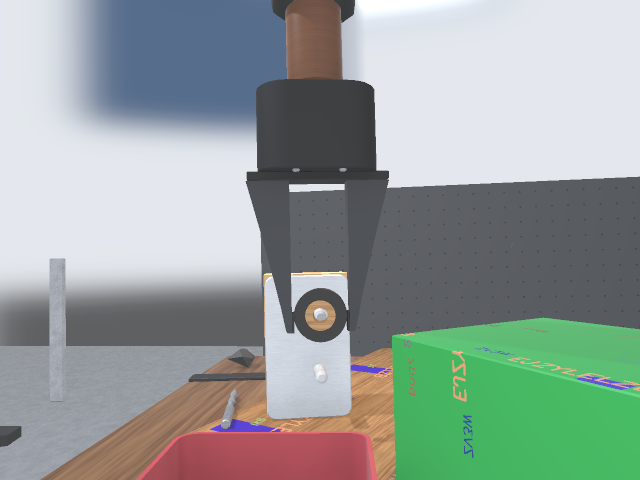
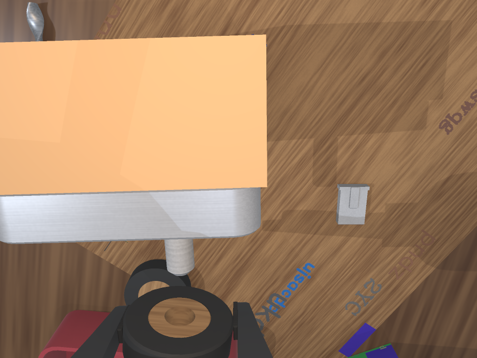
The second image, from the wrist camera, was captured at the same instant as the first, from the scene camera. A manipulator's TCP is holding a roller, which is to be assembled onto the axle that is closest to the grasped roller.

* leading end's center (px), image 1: (321, 313)
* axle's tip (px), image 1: (320, 317)
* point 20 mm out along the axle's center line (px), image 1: (323, 320)
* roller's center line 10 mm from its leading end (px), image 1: (320, 315)
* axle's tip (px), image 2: (181, 271)
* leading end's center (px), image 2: (179, 315)
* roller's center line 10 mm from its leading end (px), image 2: (178, 338)
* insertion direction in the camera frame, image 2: [-0.03, -0.96, -0.29]
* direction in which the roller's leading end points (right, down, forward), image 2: [0.11, -0.95, -0.30]
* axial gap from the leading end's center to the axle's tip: 0.015 m
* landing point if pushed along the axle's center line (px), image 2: (176, 278)
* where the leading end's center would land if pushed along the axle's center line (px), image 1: (319, 311)
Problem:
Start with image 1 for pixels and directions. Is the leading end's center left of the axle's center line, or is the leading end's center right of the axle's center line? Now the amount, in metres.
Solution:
left, 0.001 m
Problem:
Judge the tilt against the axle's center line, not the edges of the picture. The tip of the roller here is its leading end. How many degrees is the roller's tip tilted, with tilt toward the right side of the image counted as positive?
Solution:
8.1°
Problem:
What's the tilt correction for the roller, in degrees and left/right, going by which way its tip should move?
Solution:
8.1° left
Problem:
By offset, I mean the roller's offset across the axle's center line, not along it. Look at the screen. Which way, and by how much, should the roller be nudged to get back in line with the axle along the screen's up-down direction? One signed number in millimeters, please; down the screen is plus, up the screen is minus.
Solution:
+5 mm
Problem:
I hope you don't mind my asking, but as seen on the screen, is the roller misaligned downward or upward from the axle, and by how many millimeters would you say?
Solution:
Upward, 5 mm
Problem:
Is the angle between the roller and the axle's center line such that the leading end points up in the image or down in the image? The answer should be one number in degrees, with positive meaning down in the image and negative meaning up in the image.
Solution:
-0.8
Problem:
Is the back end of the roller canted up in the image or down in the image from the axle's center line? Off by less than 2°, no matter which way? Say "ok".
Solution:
ok
